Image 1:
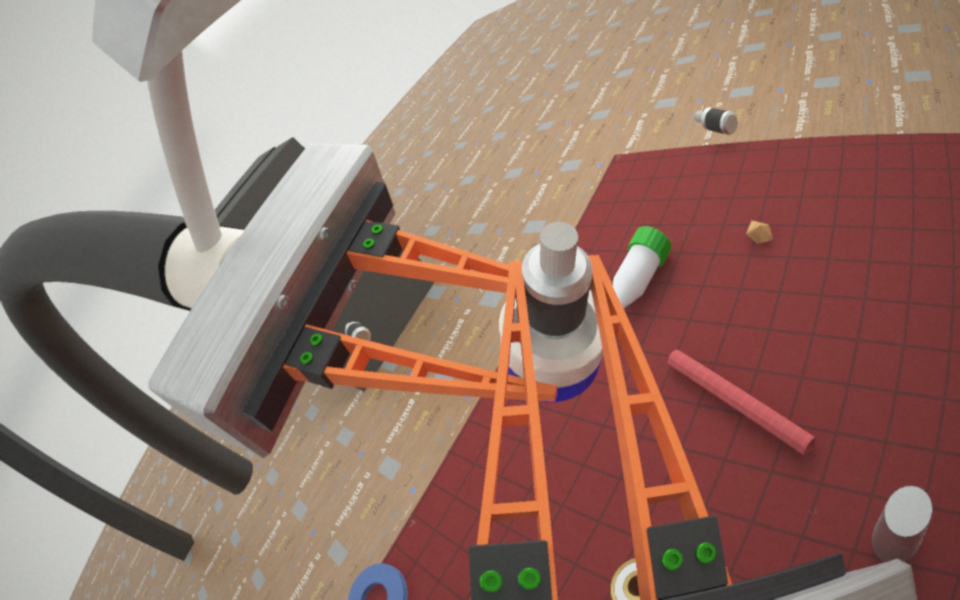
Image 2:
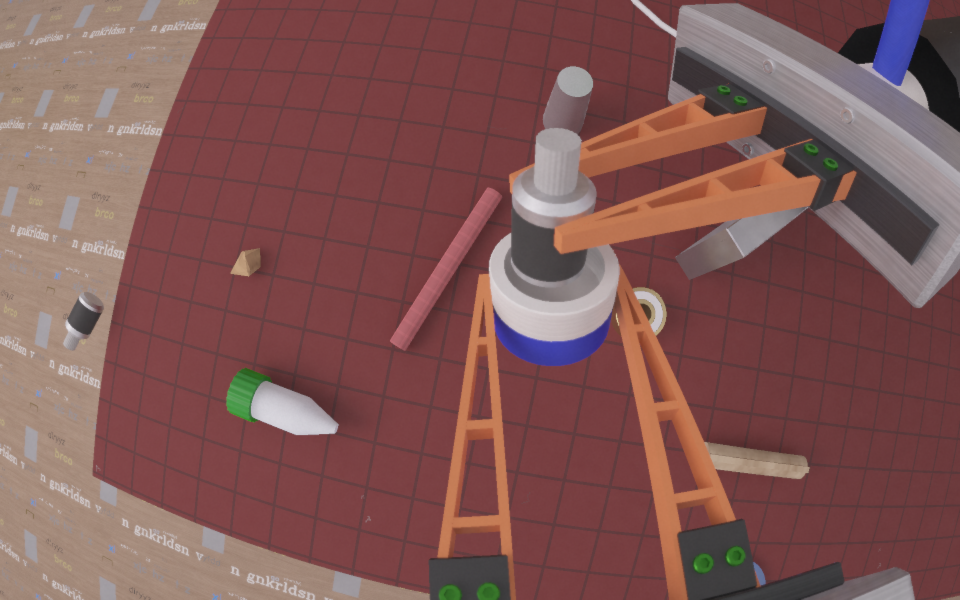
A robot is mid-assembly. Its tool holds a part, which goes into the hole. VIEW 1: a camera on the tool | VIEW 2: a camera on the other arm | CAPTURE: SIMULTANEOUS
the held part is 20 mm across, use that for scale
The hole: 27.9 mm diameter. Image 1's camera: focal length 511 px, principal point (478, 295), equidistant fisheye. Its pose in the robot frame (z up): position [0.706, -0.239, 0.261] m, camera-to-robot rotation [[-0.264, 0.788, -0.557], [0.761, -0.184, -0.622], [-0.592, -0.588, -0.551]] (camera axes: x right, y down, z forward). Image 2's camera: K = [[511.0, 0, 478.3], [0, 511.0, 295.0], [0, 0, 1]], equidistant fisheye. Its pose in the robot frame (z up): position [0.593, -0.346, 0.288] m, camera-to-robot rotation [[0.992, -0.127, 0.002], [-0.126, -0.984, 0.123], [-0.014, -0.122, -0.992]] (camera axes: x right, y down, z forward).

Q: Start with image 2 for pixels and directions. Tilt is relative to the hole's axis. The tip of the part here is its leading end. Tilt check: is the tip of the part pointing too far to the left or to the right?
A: left

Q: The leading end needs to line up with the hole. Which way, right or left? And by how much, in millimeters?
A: 1.9 mm right

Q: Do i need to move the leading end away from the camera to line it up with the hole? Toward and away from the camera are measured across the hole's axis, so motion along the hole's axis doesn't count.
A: yes

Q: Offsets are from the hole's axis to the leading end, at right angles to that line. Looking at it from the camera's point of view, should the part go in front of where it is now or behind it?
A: behind

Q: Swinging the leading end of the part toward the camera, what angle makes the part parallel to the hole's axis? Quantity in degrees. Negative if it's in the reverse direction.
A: +1
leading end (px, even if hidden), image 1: (554, 315)
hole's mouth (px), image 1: (555, 321)
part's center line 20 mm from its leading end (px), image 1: (556, 279)
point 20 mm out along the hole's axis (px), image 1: (559, 284)
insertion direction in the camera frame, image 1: [0.06, 0.58, 0.81]
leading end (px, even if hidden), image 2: (547, 264)
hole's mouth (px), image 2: (554, 263)
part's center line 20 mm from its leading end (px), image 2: (552, 208)
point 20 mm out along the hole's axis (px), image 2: (557, 206)
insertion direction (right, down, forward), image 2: [0.07, 0.66, 0.75]
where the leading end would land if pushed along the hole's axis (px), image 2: (547, 266)
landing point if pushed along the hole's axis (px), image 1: (554, 316)
